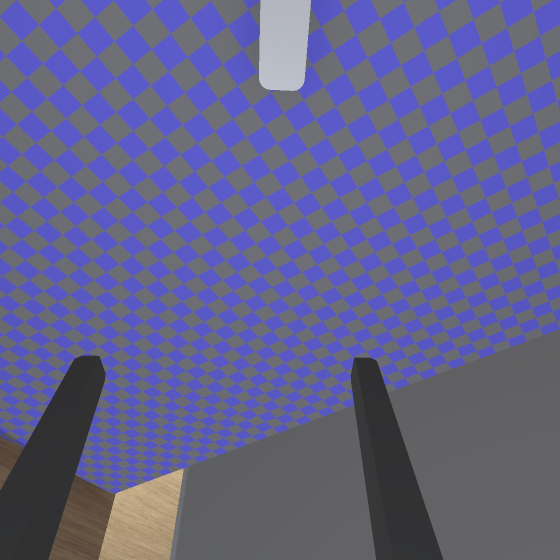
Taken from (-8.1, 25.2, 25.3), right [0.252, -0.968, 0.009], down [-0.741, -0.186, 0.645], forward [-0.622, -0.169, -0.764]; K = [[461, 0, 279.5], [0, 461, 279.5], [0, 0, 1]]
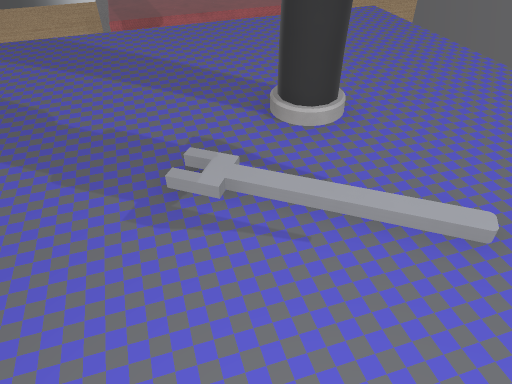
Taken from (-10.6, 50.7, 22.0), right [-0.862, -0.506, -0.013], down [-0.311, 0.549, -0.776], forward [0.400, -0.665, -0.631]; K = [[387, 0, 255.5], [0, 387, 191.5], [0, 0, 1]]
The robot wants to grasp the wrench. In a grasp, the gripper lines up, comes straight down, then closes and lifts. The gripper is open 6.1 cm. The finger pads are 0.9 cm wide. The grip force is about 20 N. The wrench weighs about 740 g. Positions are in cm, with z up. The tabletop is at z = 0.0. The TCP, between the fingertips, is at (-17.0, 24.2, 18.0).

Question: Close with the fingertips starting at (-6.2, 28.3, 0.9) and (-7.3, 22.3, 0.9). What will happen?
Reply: It swings in the fingers, since they grip too far from its center of mass.
